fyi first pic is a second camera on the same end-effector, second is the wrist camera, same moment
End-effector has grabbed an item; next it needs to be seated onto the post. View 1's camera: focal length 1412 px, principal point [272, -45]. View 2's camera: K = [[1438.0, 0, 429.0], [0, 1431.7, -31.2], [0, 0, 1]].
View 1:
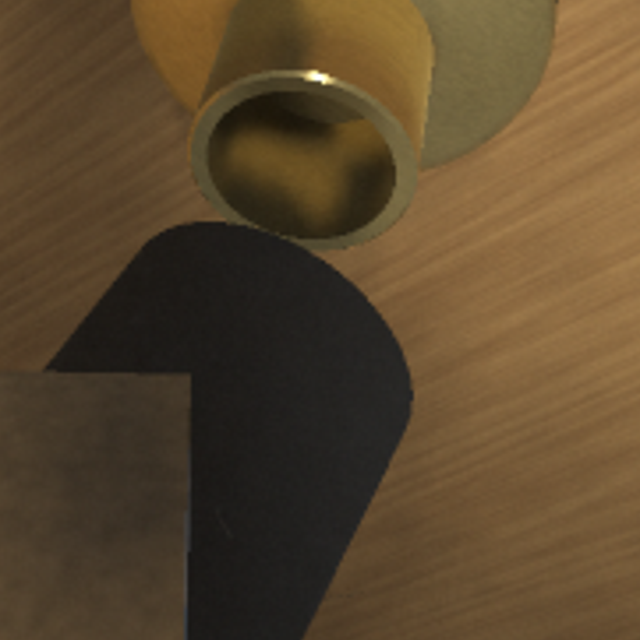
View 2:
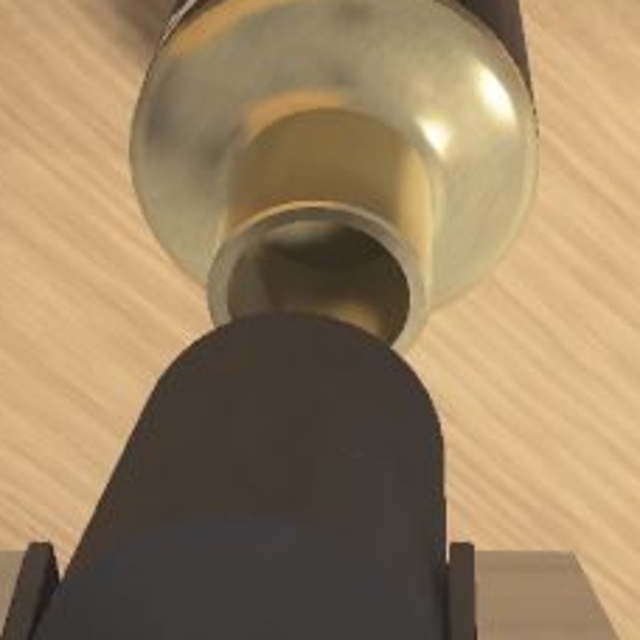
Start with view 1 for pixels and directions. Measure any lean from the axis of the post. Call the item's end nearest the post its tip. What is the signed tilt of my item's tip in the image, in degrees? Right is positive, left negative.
16°
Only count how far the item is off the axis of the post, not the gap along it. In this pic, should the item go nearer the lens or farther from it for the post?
Nearer
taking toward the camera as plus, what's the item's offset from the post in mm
-0.6 mm
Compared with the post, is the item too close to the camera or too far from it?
Too far
